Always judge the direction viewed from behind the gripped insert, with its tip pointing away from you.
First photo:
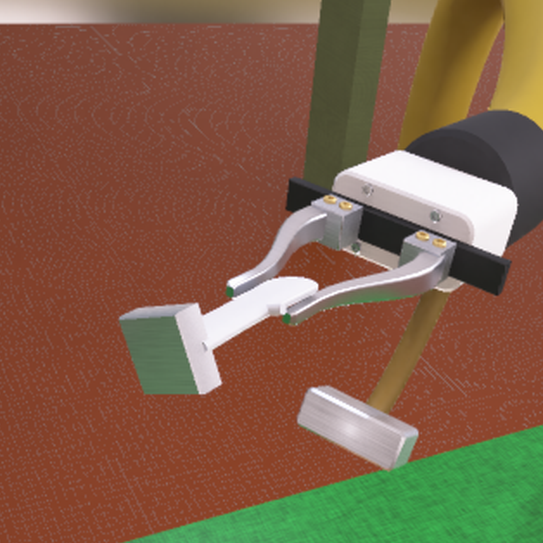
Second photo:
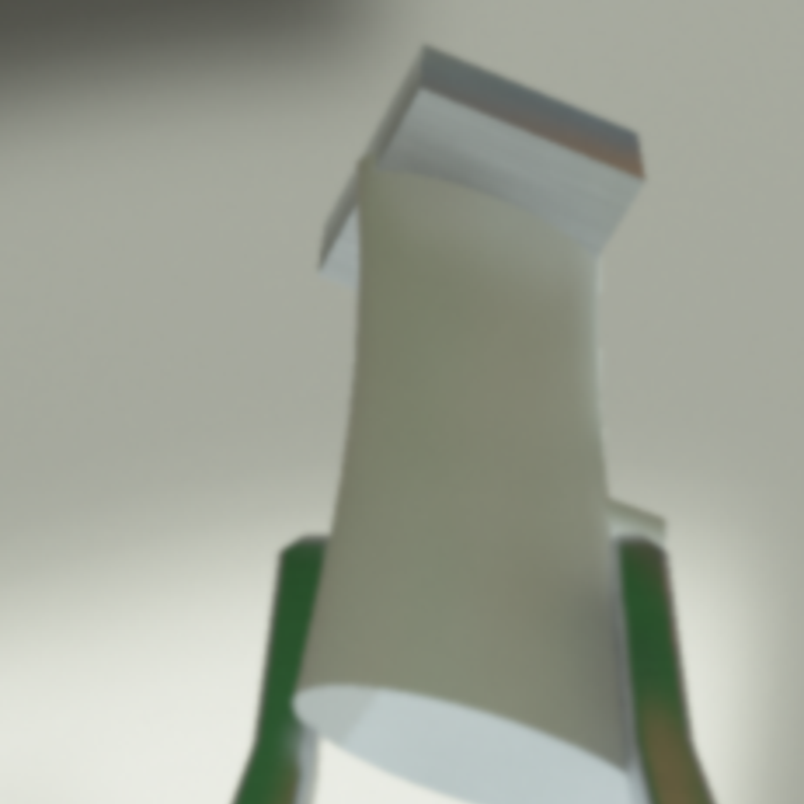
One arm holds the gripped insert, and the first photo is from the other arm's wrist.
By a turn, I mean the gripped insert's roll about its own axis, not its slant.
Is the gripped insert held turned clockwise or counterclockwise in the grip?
Clockwise
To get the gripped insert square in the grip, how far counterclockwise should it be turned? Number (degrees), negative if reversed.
25.8
